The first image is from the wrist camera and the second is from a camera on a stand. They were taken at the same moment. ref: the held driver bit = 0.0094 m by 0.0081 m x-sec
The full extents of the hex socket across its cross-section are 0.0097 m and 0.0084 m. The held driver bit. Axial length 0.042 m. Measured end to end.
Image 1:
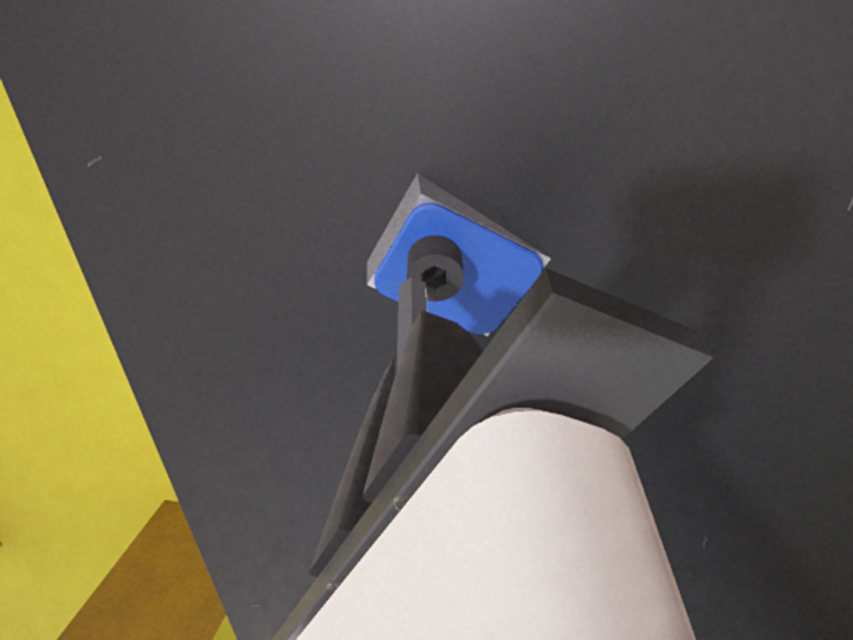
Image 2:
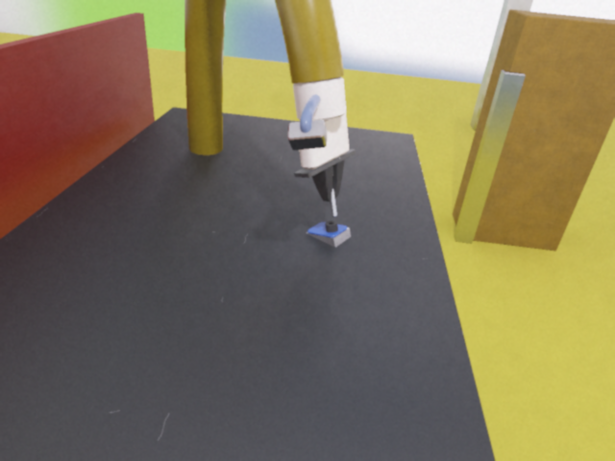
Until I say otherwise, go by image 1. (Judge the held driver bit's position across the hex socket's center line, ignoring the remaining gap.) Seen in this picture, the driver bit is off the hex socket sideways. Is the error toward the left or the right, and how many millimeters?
Toward the left, 7 mm
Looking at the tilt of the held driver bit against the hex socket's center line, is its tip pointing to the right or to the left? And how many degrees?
2° left
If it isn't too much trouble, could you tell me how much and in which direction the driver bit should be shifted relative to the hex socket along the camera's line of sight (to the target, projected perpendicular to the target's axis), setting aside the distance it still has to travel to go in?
7 mm away from the camera
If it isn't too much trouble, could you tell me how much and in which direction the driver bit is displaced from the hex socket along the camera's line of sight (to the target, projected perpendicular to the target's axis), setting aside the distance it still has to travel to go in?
7 mm toward the camera
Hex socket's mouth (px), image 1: (435, 279)
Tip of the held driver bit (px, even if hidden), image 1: (412, 288)
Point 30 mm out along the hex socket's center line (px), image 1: (436, 338)
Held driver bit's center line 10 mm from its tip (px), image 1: (413, 308)
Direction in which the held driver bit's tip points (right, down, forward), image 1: [-0.03, -0.63, 0.78]
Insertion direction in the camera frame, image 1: [0.00, -0.64, 0.77]
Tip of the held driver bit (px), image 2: (334, 215)
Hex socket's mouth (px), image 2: (331, 223)
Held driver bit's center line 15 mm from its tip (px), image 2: (333, 206)
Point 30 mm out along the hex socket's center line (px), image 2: (329, 204)
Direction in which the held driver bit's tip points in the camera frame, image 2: [0.15, 0.91, 0.39]
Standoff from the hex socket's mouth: 15 mm
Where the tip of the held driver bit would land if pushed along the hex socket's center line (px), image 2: (335, 224)
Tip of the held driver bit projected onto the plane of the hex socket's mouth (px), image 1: (413, 261)
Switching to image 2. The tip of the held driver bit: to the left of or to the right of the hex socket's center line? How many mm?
6 mm right
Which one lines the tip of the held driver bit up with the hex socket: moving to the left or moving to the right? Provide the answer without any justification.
Left
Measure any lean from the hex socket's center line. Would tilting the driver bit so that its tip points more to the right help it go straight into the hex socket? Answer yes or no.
no
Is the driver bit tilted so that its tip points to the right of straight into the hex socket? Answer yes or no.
yes
